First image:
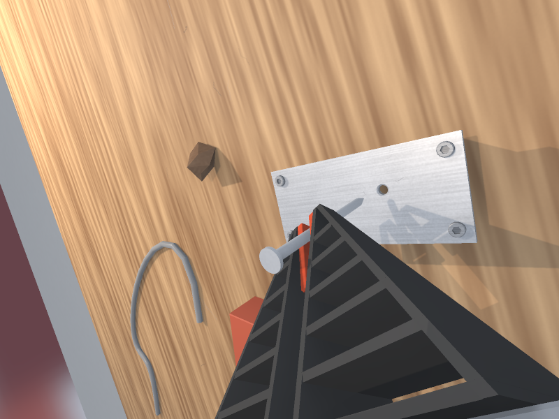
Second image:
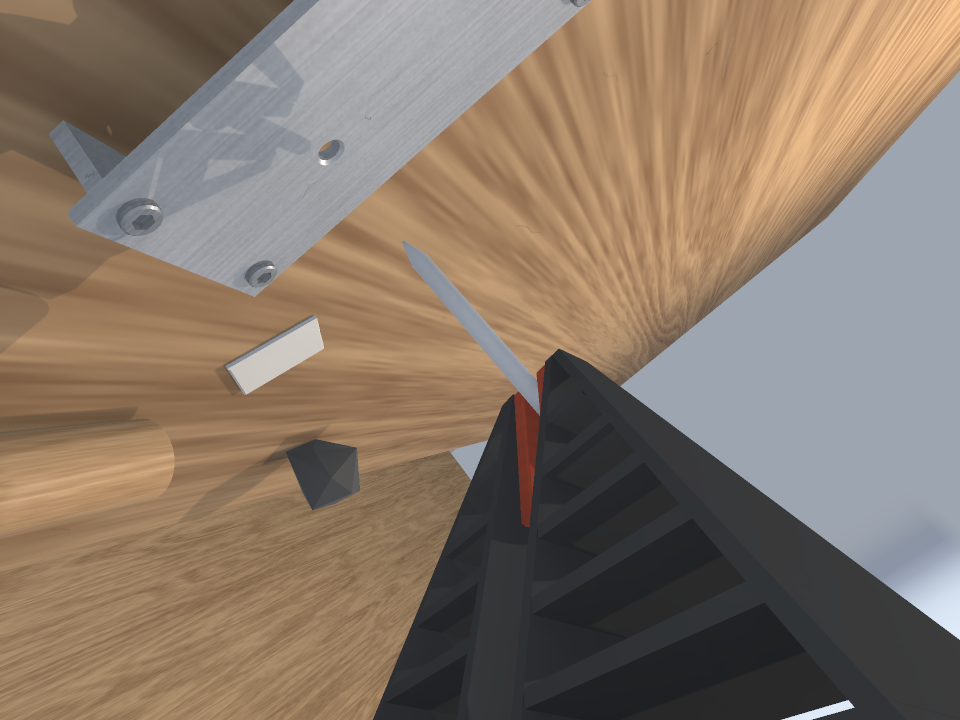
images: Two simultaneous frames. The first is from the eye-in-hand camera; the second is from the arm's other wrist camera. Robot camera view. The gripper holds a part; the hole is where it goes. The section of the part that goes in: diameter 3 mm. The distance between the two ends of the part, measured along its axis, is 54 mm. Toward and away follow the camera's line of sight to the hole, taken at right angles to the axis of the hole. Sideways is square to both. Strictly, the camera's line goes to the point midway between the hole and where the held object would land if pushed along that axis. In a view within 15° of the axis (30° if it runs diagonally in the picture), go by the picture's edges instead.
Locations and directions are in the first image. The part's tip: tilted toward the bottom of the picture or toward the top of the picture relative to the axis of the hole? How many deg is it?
2.9 degrees up
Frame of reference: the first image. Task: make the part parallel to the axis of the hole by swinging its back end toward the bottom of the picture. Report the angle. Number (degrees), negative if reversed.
-2.9
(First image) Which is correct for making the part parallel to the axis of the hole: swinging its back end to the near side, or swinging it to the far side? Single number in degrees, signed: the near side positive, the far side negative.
3.2
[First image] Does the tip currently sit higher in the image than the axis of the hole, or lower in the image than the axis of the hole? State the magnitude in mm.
1 mm higher
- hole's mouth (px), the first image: [382, 190]
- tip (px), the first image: [363, 198]
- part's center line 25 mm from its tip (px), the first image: [329, 221]
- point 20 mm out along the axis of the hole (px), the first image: [363, 200]
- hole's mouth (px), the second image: [331, 152]
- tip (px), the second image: [403, 241]
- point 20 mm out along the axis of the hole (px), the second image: [401, 239]
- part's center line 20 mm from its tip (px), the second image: [481, 332]
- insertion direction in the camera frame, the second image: [-0.61, -0.76, 0.23]
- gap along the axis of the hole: 20 mm
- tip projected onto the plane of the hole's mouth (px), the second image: [332, 154]
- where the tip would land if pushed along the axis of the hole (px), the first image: [382, 188]
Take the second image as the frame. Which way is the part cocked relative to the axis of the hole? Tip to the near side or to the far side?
far side
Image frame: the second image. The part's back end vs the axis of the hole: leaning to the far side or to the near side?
near side
